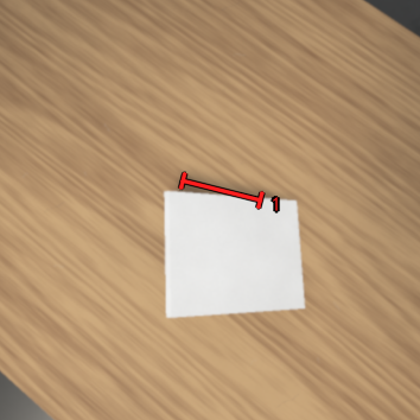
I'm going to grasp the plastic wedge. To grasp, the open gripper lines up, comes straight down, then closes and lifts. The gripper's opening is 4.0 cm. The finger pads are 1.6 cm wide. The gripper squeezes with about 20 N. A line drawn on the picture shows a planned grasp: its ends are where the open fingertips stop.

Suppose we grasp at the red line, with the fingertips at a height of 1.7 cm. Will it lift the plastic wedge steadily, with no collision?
No
